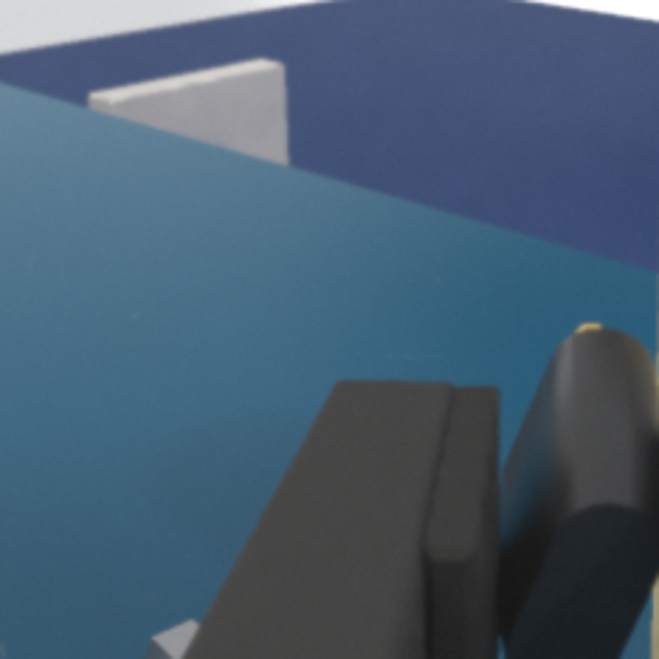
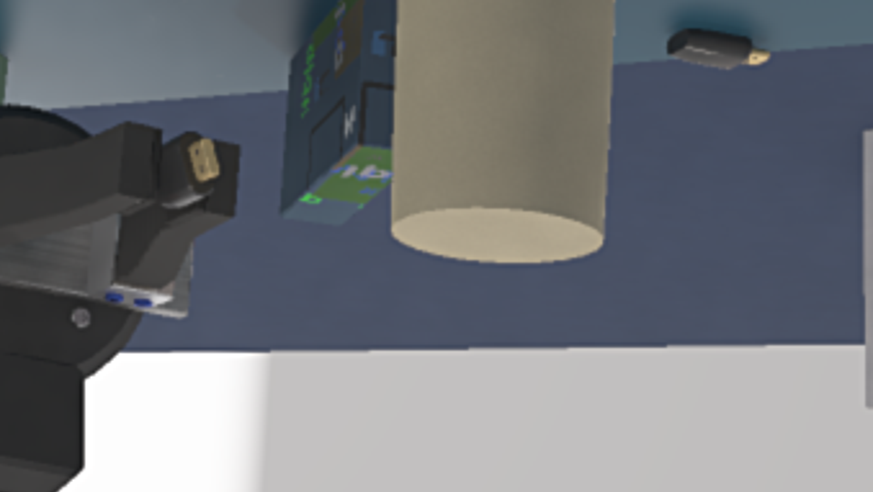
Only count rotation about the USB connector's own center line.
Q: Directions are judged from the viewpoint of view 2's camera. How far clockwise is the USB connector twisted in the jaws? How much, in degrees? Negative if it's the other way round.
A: -21.3
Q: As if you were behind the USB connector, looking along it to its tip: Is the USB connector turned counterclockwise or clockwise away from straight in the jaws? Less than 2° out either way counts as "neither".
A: clockwise
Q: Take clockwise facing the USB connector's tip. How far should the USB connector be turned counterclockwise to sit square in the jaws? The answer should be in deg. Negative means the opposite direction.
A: -21.3
